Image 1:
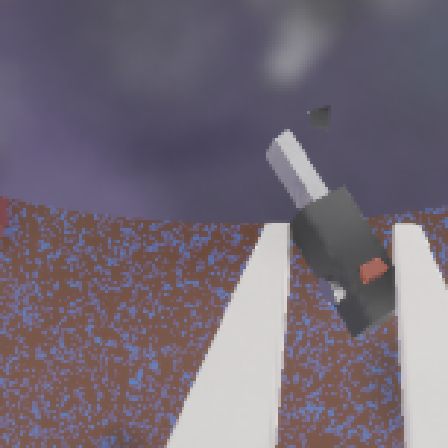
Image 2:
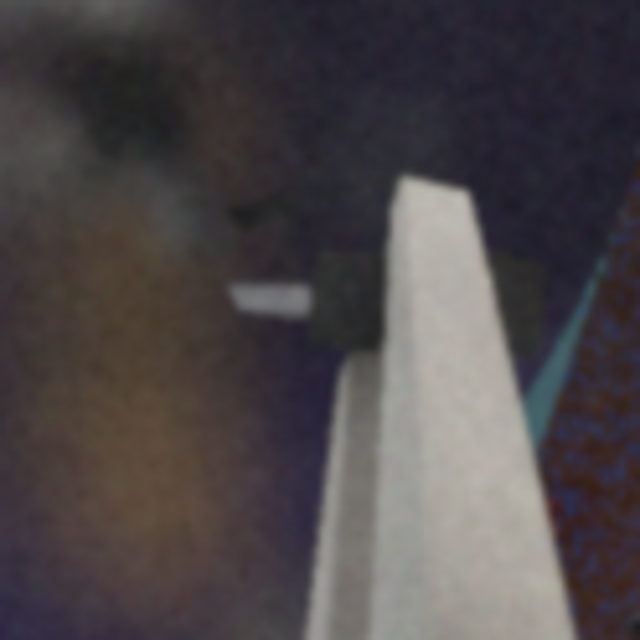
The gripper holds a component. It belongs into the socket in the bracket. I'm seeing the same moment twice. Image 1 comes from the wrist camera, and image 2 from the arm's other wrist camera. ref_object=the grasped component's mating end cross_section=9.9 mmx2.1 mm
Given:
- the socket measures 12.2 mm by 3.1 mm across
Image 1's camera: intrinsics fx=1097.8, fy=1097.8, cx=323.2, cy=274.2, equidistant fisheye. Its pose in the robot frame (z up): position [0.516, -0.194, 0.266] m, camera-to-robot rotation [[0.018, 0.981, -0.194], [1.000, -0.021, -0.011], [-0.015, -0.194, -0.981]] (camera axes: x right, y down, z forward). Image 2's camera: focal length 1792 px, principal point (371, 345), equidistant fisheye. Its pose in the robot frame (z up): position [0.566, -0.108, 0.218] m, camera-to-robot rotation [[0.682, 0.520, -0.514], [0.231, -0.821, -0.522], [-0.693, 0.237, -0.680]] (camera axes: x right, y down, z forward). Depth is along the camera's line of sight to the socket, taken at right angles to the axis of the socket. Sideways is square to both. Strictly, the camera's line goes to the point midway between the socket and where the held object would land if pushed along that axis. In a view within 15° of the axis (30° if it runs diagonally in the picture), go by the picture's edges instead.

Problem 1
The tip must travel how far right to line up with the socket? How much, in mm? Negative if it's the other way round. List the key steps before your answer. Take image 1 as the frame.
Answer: Tip at (275, 144), socket at (319, 118)
Gap along the axis ≈ 5.4 mm
Pushed straight in, it lands at (275, 112)
Its miss has a component of 44.4 px left
Scale that way ≈ 6.21 px/mm
Offset = 44.4 / 6.21 = 7.1 mm
Answer: 7.1

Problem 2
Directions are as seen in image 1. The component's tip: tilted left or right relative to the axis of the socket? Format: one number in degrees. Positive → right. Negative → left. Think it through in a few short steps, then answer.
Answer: Tip at (275, 144)
30 mm back along its center line: (375, 305)
If it were straight, that would be at (277, 332)
The difference has a component of 99.4 px right
At about 6.54 px/mm, that's 99.4 / 6.54 = 15.2 mm
Its back end leans asin(15.2 / 30) = 30° that way, so its tip points left
Answer: -30

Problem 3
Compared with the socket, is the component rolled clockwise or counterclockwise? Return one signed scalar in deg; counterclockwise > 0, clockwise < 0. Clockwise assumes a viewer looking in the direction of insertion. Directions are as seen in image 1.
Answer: -20

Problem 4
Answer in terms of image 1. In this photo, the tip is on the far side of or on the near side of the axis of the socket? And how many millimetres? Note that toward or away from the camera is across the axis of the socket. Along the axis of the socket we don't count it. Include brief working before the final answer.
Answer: Image 1: tip at (275, 144), socket at (319, 118)
Image 2: tip at (261, 302), socket at (265, 212)
Let g be the gap along the axis, d the offset away from image 1's camera, and s the offset to the right in image 1
s ≈ -7.1 mm
In image 1 it looks 4.0 mm out along the axis: 0.94 g + 0.33 d + 0.01 s = 4.0
In image 2 it looks 7.7 mm across the axis (down is positive): -0.56 d - 0.83 s = 7.7
Solving: g = 5.5 mm, d = -3.2 mm
Answer: 3.2 mm to the near side
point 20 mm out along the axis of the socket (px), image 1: (321, 238)
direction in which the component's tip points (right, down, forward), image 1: [-0.52, -0.84, 0.14]
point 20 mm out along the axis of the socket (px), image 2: (399, 310)
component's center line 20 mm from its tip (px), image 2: (405, 304)
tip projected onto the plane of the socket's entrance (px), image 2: (227, 276)

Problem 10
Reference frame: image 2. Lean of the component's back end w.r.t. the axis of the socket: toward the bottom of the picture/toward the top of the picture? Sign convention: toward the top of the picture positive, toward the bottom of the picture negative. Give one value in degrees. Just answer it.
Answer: 25

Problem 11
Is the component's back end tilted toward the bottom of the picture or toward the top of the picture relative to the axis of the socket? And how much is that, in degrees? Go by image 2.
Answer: 25 degrees up
